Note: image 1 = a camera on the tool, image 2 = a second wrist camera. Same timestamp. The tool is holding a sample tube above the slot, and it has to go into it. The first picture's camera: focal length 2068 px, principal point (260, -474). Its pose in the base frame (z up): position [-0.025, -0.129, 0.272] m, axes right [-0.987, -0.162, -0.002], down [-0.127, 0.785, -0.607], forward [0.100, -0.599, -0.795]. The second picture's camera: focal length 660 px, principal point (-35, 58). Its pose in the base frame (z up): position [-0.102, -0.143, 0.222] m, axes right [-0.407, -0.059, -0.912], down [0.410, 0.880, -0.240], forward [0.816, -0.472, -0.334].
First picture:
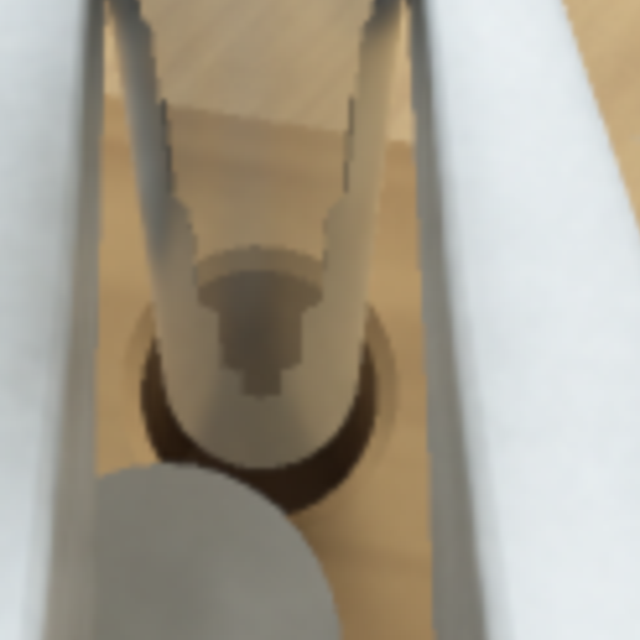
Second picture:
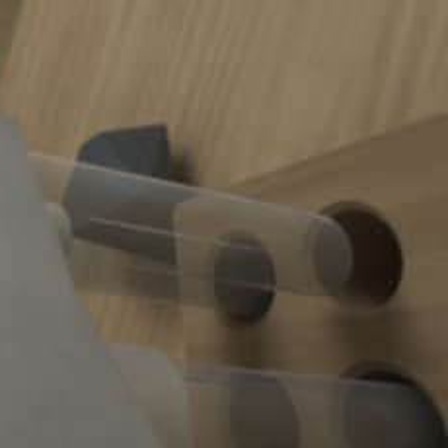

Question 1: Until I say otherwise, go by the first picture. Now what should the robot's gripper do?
It's lined up and straight, so slide it straight in.
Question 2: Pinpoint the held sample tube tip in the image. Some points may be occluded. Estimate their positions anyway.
(261, 367)
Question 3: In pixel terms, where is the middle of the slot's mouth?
(259, 385)
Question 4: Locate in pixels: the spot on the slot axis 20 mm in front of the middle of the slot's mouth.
(258, 303)
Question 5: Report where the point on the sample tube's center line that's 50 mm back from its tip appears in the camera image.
(257, 99)
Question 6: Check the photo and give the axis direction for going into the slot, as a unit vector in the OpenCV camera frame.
[0.00, 0.61, 0.79]
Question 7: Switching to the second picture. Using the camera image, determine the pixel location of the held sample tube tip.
(320, 256)
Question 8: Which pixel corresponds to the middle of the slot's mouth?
(349, 257)
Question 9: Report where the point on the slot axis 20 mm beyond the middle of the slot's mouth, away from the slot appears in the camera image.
(266, 241)
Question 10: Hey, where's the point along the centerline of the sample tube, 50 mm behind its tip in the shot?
(80, 210)
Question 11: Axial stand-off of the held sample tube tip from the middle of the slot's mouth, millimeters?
7.7 mm
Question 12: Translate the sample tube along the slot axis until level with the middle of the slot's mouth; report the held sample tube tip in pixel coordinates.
(351, 262)
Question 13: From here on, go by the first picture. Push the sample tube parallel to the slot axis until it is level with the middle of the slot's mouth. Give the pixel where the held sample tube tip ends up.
(261, 396)
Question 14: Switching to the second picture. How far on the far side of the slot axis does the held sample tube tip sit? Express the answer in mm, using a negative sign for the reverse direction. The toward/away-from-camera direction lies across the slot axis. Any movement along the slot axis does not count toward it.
-0.5
